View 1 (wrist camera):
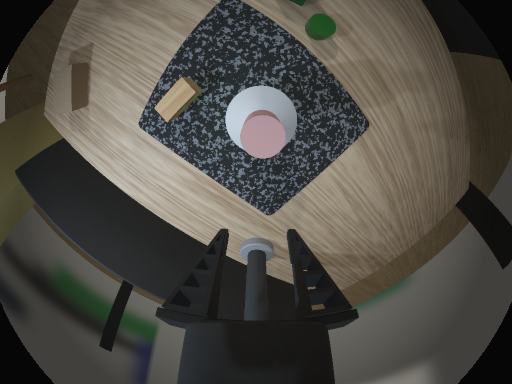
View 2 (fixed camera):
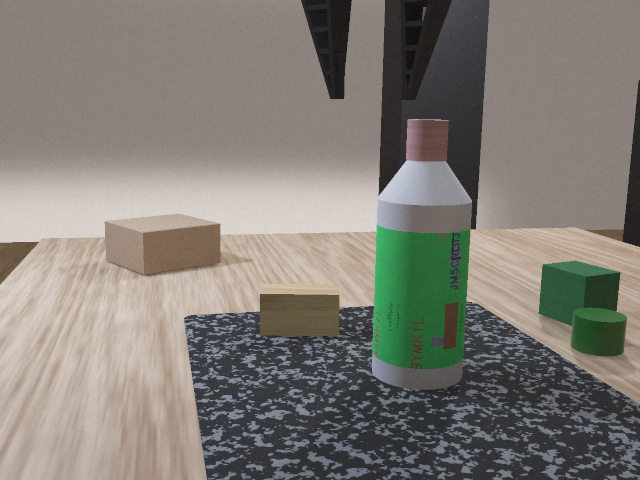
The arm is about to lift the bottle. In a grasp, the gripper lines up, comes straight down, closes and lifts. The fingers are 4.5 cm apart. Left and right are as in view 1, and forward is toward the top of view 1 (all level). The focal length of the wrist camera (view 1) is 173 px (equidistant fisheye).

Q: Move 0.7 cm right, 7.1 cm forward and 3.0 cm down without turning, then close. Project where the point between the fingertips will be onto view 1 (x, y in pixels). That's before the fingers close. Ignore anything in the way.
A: (268, 127)

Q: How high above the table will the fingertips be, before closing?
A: 16.5 cm

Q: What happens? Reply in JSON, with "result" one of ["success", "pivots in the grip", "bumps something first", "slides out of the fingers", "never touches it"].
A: {"result": "success"}
